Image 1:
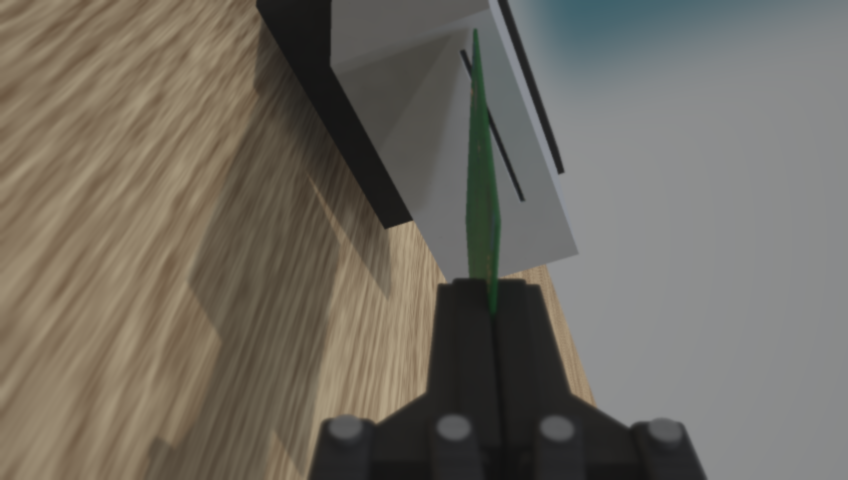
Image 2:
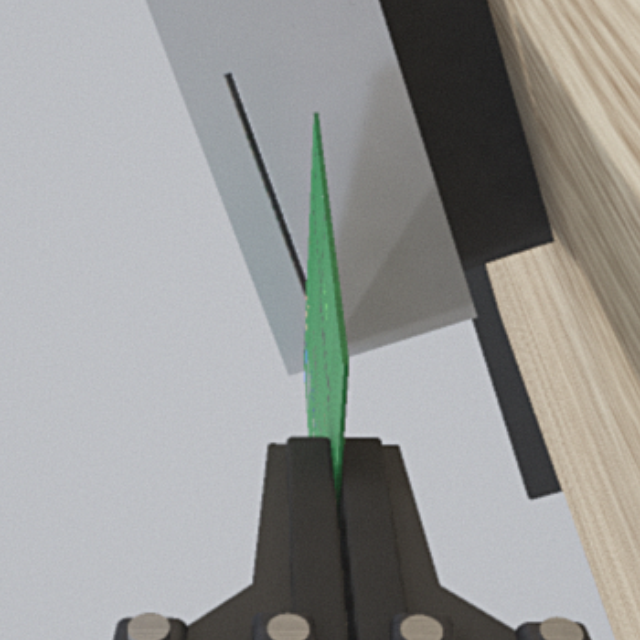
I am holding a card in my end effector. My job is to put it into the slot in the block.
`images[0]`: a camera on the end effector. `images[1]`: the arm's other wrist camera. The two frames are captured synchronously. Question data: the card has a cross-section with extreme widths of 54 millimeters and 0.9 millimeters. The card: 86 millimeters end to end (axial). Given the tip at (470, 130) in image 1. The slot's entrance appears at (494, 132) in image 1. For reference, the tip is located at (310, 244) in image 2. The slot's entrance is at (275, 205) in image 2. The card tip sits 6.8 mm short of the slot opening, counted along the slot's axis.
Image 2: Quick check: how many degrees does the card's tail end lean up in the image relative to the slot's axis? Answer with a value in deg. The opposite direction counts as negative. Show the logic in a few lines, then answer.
Tip at (310, 244)
50 mm back along its center line: (322, 385)
If it were straight, that would be at (301, 329)
The difference has a component of 57.5 px down in the image
At about 5.91 px/mm, that's 57.5 / 5.91 = 9.7 mm
Its tail end leans asin(9.7 / 50) = 11° that way, so its tip points up in the image
Final answer: -11
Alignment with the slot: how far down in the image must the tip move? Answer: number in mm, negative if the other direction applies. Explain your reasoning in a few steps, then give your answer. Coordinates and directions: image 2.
Tip at (310, 244), slot at (275, 205)
Gap along the axis ≈ 6.8 mm
Pushed straight in, it lands at (311, 235)
Its miss has a component of 29.7 px down in the image
Scale that way ≈ 4.87 px/mm
Offset = 29.7 / 4.87 = 6.1 mm
Final answer: -6.1
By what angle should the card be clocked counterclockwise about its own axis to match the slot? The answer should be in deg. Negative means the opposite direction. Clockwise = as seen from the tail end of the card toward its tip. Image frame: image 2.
+21
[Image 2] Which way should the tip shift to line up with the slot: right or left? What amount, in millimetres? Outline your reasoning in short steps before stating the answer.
Tip at (310, 244), slot at (275, 205)
Gap along the axis ≈ 6.8 mm
Pushed straight in, it lands at (311, 235)
Its miss has a component of 36.0 px right
Scale that way ≈ 4.97 px/mm
Offset = 36.0 / 4.97 = 7.2 mm
Final answer: left, 7.2 mm
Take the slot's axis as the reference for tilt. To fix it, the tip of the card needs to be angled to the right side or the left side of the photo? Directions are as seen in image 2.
It needs to be angled to the right side.
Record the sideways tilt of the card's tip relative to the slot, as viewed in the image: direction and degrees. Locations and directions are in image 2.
Left, 4°
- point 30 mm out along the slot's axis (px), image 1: (509, 209)
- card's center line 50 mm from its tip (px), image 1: (480, 239)
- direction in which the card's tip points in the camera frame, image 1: [0.01, -0.55, 0.83]
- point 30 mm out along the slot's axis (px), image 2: (266, 244)
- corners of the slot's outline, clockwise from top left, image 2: (226, 79), (232, 77), (321, 321), (315, 323)
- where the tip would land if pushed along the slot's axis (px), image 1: (468, 114)
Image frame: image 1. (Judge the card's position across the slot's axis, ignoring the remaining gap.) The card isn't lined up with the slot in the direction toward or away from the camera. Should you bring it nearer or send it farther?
Farther
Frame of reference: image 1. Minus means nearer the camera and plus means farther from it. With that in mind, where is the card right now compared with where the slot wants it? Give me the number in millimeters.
-7.3 mm
